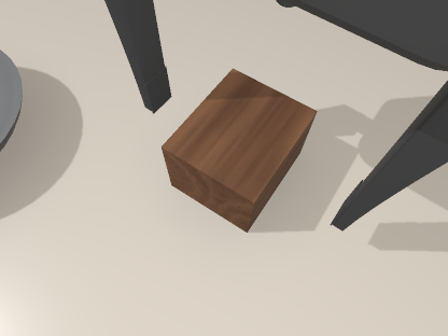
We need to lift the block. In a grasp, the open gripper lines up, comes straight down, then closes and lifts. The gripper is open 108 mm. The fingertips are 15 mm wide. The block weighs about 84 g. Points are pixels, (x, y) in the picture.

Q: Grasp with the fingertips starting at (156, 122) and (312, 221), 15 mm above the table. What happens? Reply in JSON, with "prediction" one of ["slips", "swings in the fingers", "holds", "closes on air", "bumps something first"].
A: {"prediction": "holds"}
